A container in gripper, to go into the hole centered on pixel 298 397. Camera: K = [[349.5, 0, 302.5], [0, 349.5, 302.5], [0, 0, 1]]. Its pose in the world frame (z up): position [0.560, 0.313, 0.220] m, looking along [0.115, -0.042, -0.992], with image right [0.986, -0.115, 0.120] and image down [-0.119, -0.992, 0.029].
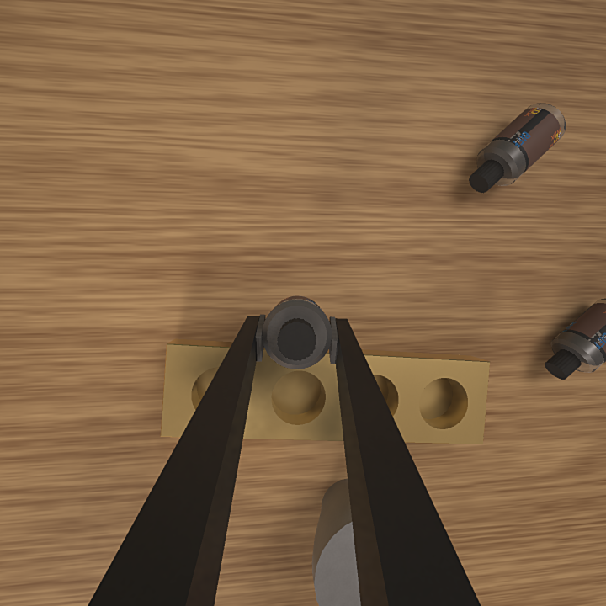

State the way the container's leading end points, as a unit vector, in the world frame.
[0.11, 0.02, -0.99]

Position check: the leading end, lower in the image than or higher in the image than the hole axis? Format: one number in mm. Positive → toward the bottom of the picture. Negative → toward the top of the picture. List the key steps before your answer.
Leading end at (297, 322), hole at (298, 397)
Gap along the axis ≈ 12.1 mm
Pushed straight in, it lands at (294, 320)
Its miss has a component of 77.8 px toward the top of the picture
Scale that way ≈ 1.97 px/mm
Offset = 77.8 / 1.97 = 39.5 mm
Final answer: -39.5

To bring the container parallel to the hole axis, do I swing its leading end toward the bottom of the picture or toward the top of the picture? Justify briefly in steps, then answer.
Leading end at (297, 322)
50 mm back along its center line: (296, 339)
If it were straight, that would be at (313, 334)
The difference has a component of 5.0 px toward the bottom of the picture
At about 3.04 px/mm, that's 5.0 / 3.04 = 1.6 mm
Its tail end leans asin(1.6 / 50) = 2° that way, so its leading end points toward the top of the picture
Final answer: down

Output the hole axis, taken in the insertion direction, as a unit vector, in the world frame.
[0.00, 0.00, -1.00]

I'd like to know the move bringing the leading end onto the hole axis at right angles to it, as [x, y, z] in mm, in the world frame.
[-2.7, -39.5, 0.0]

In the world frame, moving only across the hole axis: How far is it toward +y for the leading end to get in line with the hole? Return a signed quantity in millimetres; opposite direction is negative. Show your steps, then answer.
Move to the right ≈ 1.9 mm, along [0.99, -0.12, 0.00]
Move toward the bottom of the picture ≈ 39.6 mm, along [-0.12, -0.99, 0.00]
y: 1.9 × -0.12 + 39.6 × -0.99 = -39.4 mm
Final answer: -39.4
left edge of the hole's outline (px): (271, 398)
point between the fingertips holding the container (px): (297, 326)
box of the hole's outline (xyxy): [271, 370, 325, 424]
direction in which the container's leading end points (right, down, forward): [-0.01, -0.06, 1.00]
